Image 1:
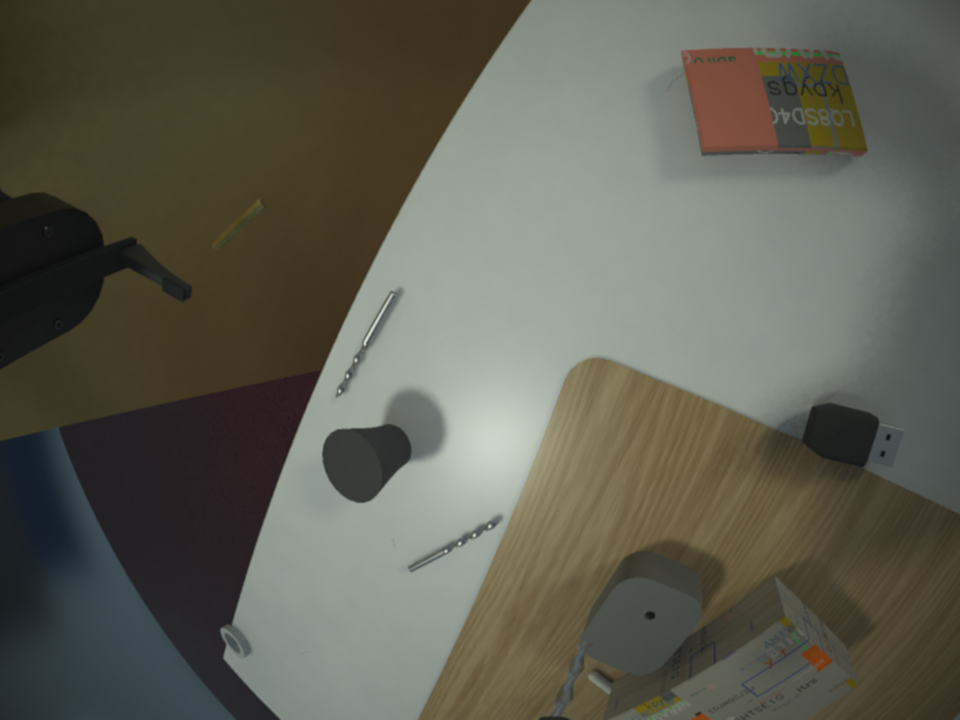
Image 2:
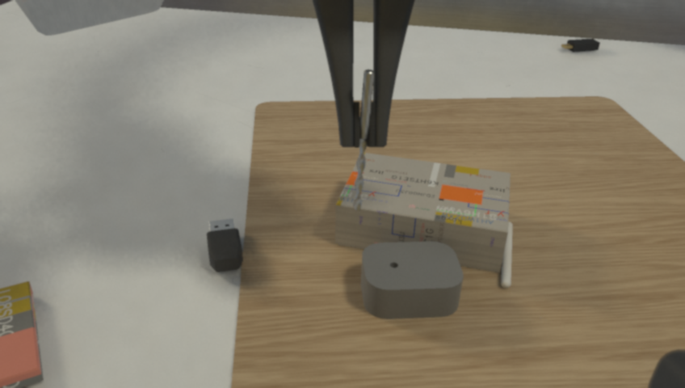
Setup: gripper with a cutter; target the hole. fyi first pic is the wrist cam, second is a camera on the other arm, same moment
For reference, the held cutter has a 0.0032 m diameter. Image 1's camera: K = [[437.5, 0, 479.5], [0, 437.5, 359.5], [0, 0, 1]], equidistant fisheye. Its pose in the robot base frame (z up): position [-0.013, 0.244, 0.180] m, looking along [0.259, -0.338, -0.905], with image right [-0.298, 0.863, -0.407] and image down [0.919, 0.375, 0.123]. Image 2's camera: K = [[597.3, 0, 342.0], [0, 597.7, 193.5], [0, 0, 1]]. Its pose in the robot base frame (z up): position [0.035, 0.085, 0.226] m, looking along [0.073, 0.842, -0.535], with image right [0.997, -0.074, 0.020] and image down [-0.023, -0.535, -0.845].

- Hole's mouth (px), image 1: [650, 615]
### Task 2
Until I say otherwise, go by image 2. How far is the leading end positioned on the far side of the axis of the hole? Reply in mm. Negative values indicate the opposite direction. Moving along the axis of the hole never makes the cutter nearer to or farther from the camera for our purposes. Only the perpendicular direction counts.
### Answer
-25.3
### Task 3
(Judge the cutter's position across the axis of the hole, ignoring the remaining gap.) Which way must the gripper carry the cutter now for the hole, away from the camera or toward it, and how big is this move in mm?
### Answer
Away from the camera, 25.3 mm.
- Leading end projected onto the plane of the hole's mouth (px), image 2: [353, 302]
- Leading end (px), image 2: [356, 208]
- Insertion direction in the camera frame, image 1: [0.41, -0.12, 0.90]
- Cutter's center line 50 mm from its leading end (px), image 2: [368, 74]
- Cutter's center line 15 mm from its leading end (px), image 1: [565, 694]
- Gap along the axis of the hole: 44.6 mm
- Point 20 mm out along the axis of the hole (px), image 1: [643, 657]
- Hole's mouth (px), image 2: [394, 265]
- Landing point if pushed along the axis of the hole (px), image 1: [616, 544]
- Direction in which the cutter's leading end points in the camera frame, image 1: [0.42, -0.16, 0.89]
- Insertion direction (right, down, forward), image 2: [-0.02, 0.84, 0.54]
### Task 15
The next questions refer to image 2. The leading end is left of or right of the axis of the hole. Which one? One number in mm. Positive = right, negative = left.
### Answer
-15.8
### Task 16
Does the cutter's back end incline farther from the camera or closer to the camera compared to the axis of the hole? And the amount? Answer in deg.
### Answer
Farther, 0.4°
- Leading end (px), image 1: [585, 643]
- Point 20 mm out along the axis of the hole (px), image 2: [397, 227]
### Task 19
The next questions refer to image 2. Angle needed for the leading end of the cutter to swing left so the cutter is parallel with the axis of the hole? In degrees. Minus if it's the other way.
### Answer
-2.4
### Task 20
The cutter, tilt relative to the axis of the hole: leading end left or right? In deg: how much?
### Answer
Left, 2.4°
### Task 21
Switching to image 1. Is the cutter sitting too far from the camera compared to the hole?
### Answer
No
